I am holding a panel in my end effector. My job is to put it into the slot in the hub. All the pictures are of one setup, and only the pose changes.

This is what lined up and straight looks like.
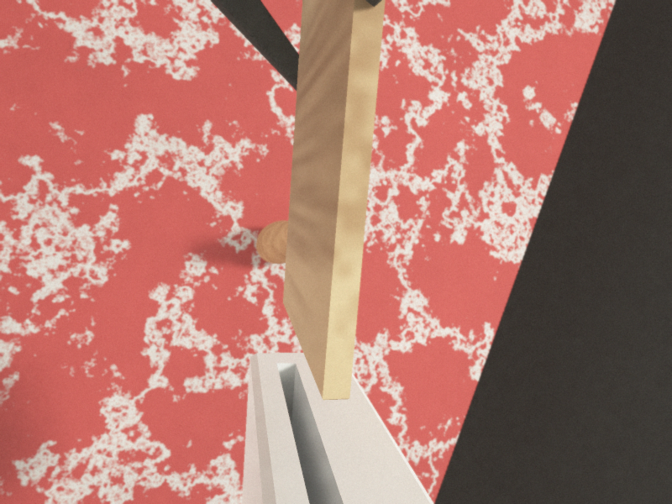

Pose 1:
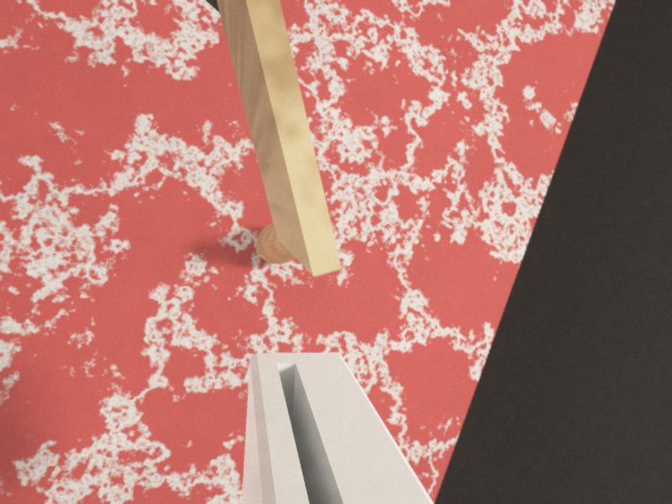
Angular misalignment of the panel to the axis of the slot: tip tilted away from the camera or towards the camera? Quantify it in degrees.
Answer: 2° away

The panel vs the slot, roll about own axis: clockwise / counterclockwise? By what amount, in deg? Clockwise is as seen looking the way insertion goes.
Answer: 0°

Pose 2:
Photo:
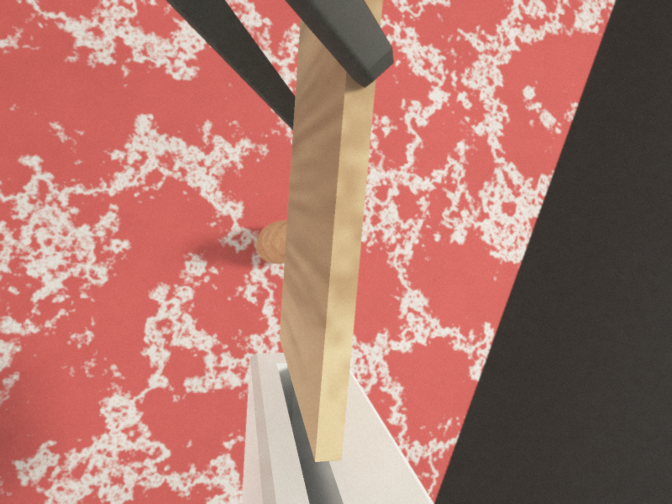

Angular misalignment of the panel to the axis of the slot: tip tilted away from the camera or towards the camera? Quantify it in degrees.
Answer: 0°

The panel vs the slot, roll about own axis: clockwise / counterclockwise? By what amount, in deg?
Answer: 0°

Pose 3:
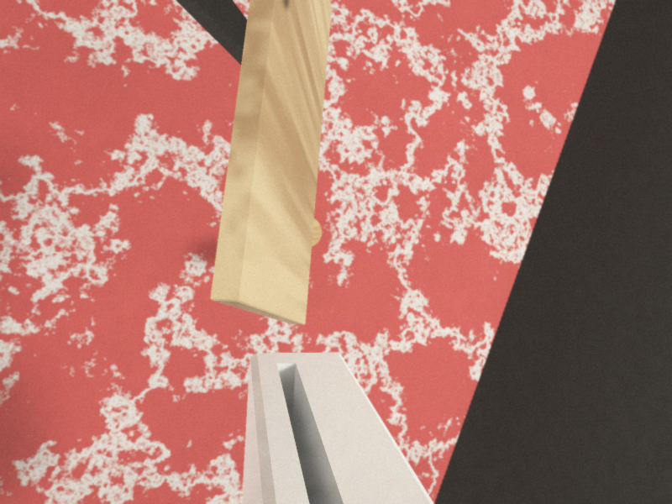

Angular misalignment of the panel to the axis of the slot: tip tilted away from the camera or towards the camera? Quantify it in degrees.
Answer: 20° towards

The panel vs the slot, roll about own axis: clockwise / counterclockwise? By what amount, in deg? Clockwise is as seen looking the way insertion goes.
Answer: 20° clockwise

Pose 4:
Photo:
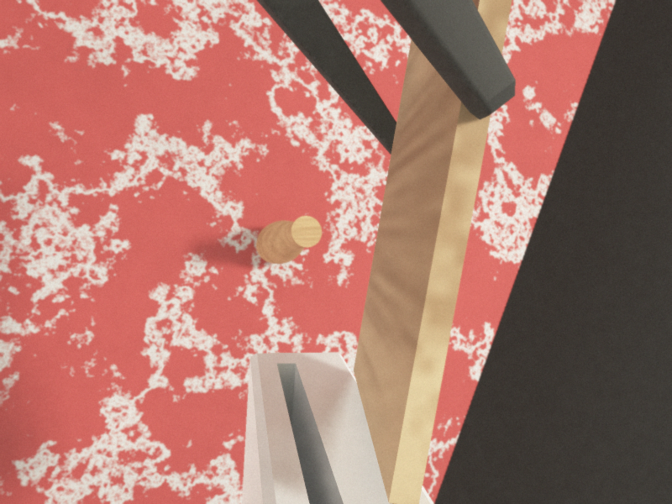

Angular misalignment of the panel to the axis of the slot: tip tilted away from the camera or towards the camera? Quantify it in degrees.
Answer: 5° towards

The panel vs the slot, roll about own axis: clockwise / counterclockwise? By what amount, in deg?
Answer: 11° clockwise

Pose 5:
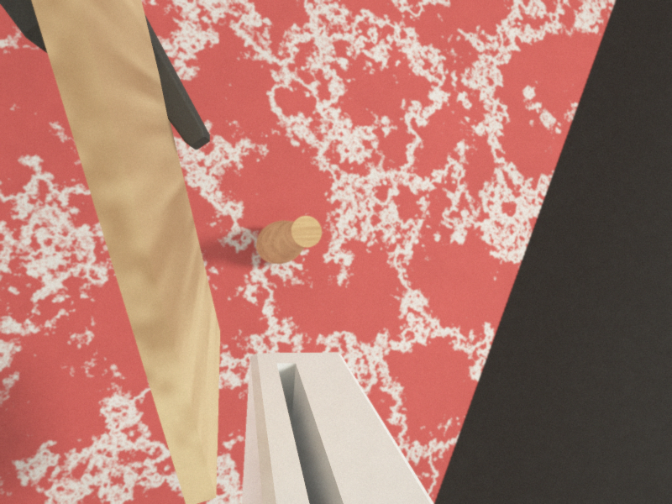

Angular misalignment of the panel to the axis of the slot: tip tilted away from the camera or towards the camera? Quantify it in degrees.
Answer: 8° away

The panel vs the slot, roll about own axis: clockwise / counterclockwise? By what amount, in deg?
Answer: 1° counterclockwise

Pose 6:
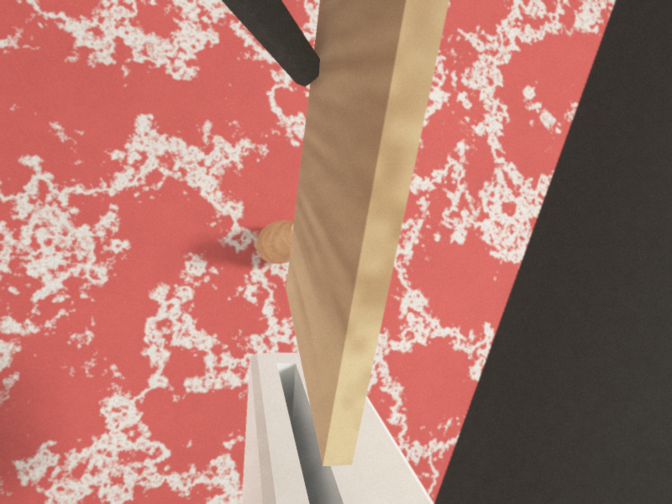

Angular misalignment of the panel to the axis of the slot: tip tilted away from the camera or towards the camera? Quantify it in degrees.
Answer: 13° away

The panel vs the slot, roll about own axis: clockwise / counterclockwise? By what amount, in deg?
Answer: 0°

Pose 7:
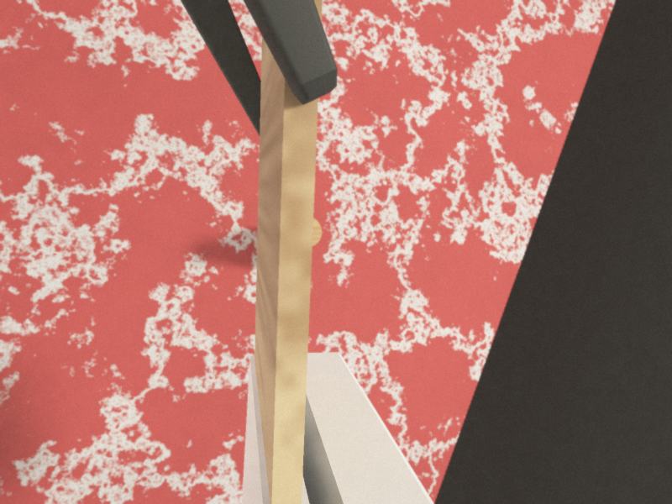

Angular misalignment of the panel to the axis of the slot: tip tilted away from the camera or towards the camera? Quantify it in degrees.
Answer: 0°

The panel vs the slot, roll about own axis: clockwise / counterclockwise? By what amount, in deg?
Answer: 0°
